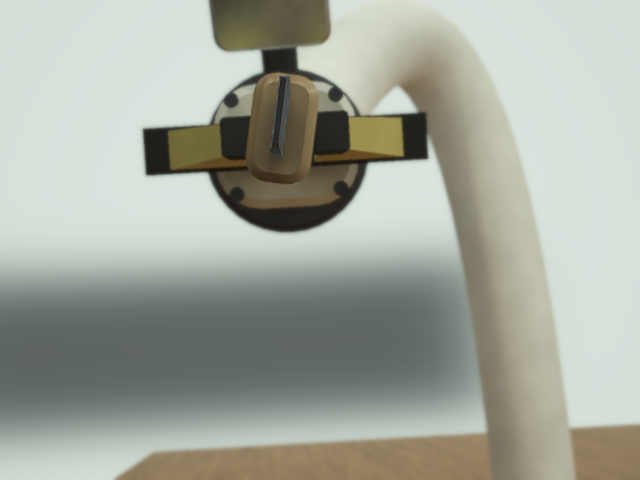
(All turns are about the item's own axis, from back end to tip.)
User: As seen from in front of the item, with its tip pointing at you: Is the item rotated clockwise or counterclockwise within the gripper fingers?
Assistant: Clockwise
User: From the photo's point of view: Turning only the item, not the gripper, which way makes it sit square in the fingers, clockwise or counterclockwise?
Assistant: Counterclockwise
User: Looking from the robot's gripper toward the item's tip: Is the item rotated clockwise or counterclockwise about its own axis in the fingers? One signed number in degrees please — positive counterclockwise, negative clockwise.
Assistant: 10.6
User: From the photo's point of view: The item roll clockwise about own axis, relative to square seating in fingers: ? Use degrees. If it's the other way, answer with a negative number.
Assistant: 10.6
